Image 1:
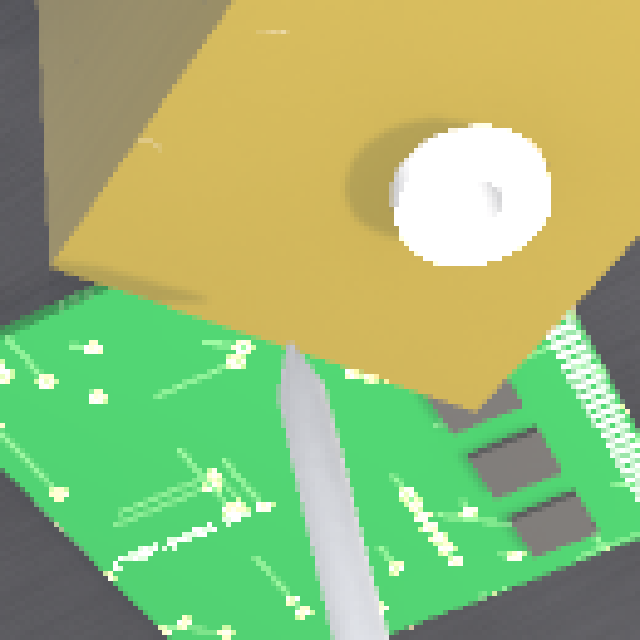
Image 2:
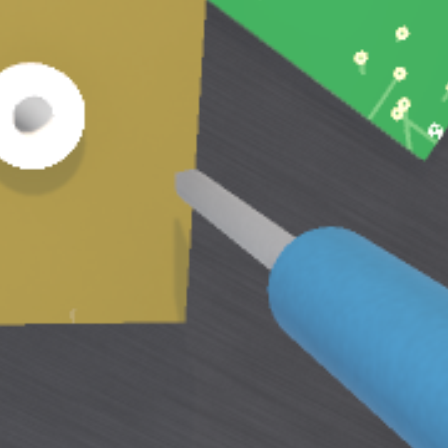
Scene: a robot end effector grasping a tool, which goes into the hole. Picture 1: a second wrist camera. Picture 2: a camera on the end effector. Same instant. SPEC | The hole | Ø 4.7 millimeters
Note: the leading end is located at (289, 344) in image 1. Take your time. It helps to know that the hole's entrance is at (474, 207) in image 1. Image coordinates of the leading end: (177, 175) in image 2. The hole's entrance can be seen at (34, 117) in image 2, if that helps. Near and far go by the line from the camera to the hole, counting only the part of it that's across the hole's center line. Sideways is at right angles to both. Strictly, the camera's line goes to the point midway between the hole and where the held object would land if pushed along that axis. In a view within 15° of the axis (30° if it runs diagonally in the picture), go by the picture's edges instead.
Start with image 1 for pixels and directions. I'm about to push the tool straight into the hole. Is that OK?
No. Swing the tool's back end 3° to the left and 4° away from the viewer, pivoting on its leading end. Shift the tool 15.5 mm to the right and 8.0 mm toward the viewer. Then push it straight in.
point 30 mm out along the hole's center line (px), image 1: (565, 533)
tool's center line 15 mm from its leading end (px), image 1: (324, 488)
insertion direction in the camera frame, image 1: [-0.11, -0.72, 0.69]
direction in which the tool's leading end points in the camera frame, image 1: [-0.14, -0.66, 0.73]
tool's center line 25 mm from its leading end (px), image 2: (254, 232)
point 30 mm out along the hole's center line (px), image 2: (120, 174)
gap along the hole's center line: 1.6 mm
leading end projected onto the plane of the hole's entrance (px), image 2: (172, 172)
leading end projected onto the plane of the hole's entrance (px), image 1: (287, 329)
